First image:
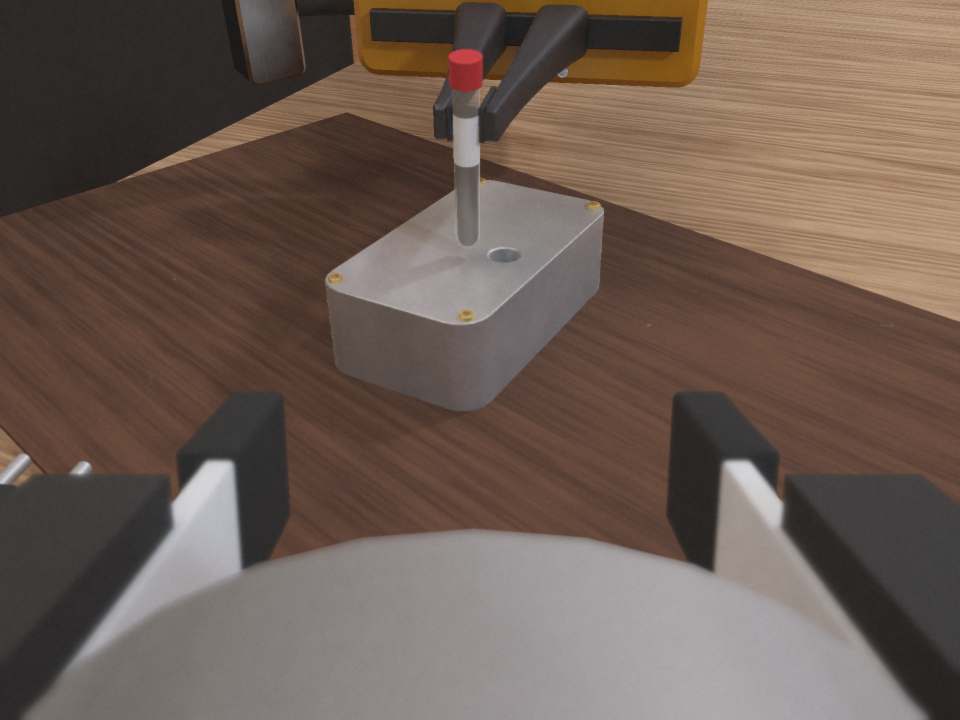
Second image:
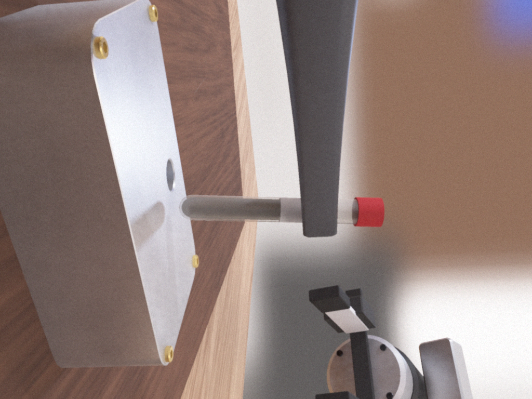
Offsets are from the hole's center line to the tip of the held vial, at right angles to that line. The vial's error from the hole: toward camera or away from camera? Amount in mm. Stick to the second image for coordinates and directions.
Toward camera, 6.1 mm.
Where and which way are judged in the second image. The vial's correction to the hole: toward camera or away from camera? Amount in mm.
Away from camera, 6.1 mm.
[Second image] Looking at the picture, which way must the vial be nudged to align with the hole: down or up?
Up
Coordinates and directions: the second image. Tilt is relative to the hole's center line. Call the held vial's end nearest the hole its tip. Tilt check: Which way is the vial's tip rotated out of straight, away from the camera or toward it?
The tip is rotated 8° toward the camera.
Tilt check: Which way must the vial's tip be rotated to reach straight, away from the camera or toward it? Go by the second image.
The tip must be rotated 8° away from the camera.
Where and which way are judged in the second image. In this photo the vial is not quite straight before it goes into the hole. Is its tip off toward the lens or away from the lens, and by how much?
Toward the lens, 8°
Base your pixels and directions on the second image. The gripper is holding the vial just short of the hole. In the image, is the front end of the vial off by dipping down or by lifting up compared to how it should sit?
up
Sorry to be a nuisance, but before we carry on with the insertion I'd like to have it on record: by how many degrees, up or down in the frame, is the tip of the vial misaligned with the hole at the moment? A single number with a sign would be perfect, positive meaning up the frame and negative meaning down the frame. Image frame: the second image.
+5°
